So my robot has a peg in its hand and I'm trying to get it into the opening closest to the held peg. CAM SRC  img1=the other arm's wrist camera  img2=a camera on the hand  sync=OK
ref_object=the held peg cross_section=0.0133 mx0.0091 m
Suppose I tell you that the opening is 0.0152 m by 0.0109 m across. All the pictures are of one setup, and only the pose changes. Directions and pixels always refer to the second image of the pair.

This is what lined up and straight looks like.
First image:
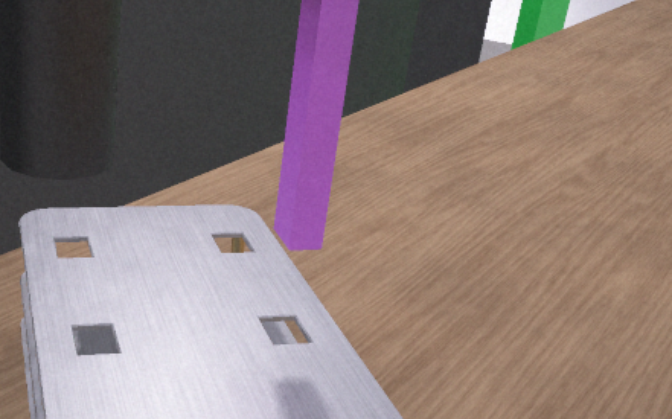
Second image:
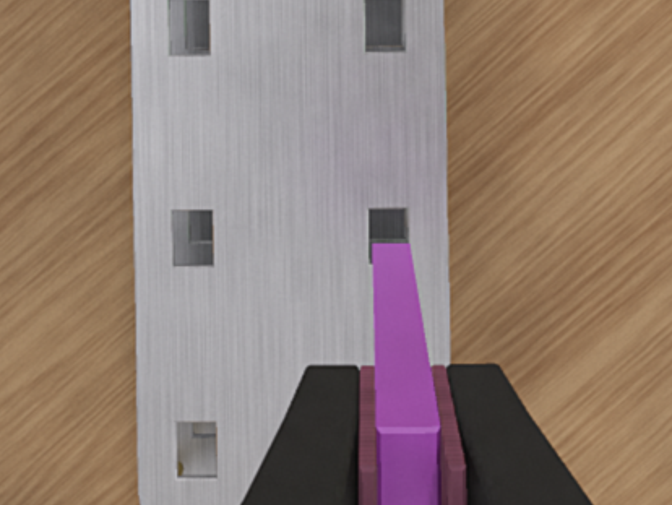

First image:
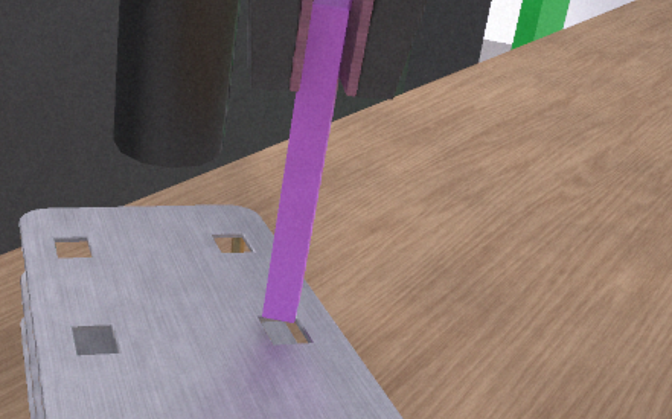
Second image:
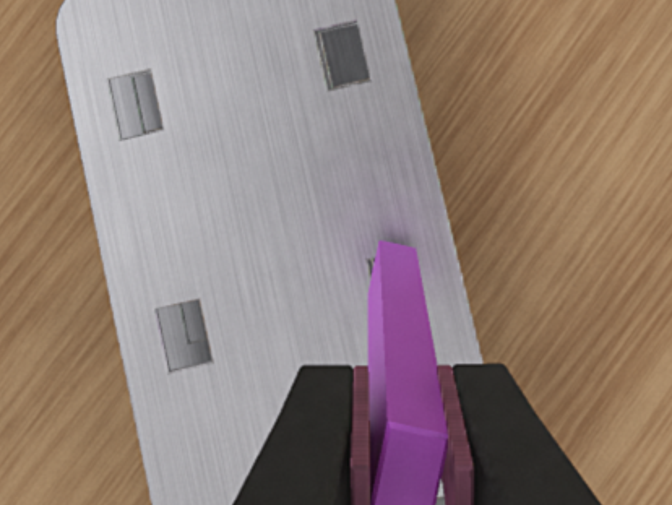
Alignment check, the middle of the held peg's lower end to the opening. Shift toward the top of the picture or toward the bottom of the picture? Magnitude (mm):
Down, 4.8 mm
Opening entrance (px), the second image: (396, 286)
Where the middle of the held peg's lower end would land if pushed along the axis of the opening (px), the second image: (391, 266)

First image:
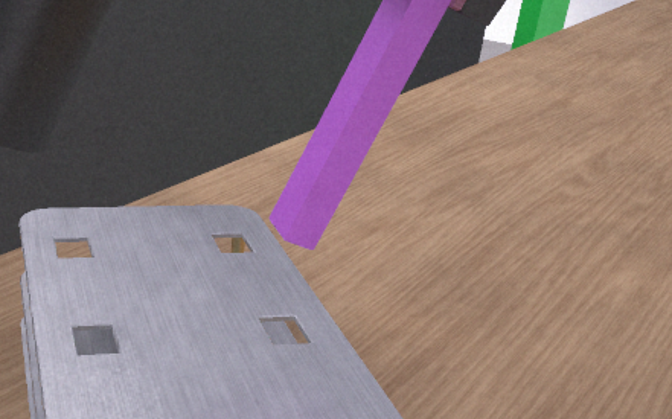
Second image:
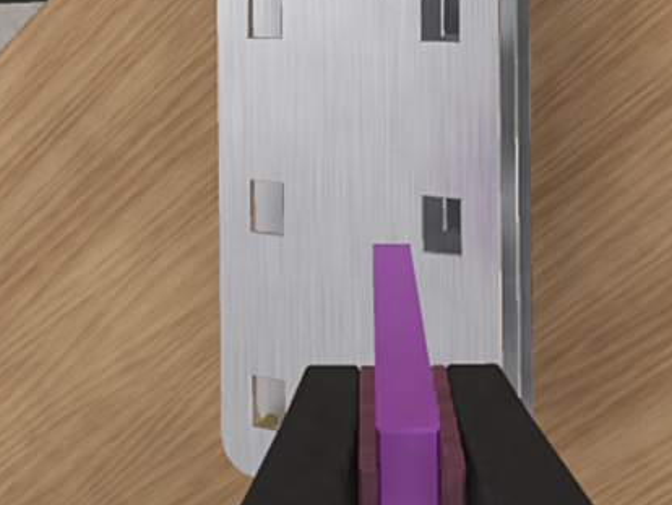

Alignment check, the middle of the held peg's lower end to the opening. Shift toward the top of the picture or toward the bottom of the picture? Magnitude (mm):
Up, 3.0 mm
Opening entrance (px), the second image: (441, 225)
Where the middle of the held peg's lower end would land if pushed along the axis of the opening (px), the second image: (429, 235)

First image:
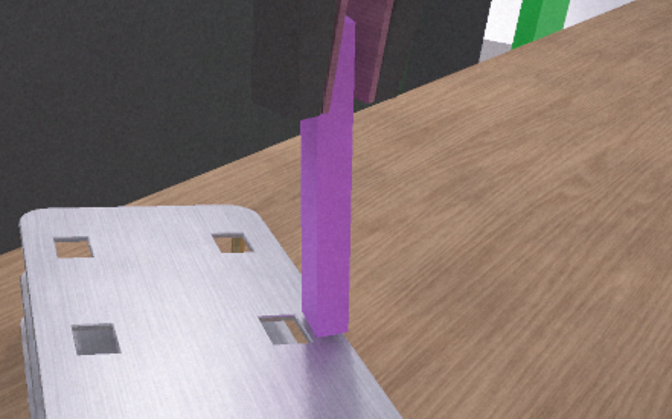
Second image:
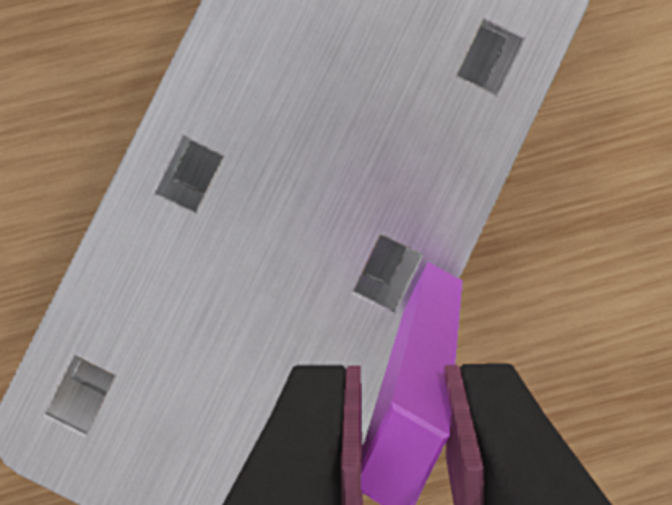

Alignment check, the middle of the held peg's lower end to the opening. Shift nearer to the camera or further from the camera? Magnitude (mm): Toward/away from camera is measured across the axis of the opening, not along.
Nearer, 7.5 mm
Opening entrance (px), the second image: (387, 273)
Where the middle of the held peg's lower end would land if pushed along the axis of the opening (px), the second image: (432, 294)

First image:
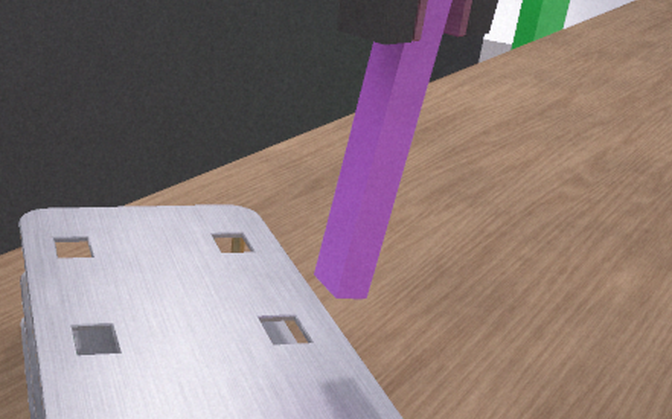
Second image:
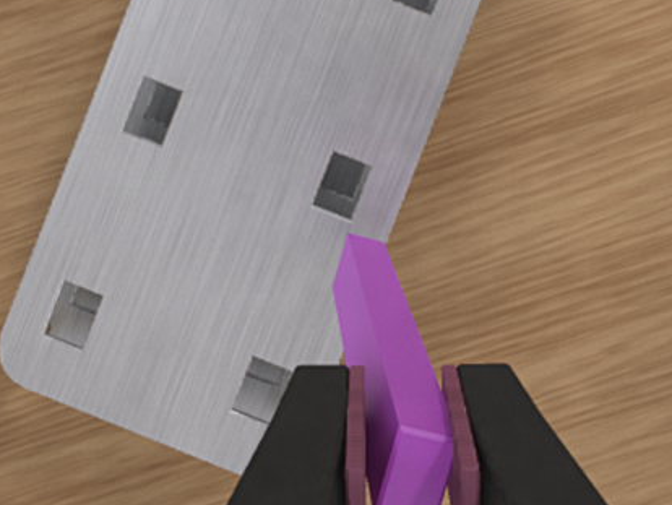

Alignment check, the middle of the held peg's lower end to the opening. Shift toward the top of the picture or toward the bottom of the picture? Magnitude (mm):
Up, 13.9 mm
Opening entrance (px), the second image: (341, 186)
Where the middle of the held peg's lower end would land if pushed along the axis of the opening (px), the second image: (358, 240)

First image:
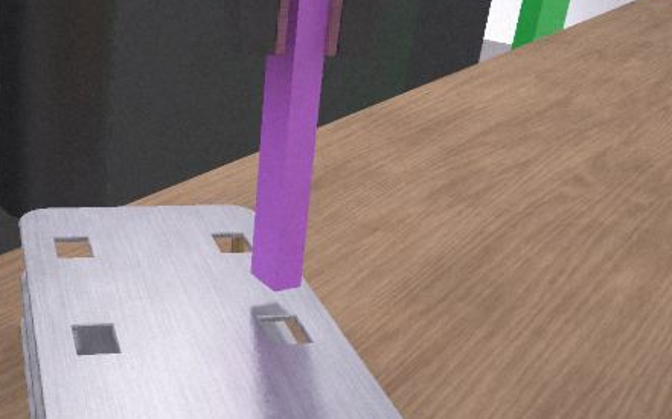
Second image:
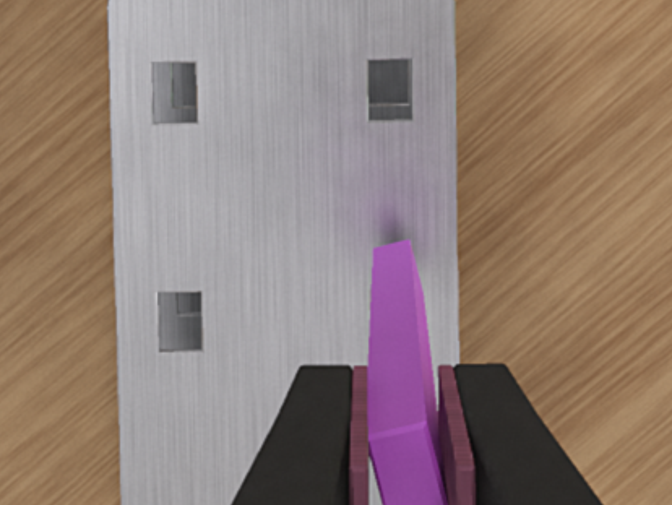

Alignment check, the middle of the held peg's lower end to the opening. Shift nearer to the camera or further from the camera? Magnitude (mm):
Further, 15.5 mm
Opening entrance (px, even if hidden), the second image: (393, 321)
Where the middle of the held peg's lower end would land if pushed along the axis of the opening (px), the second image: (397, 259)
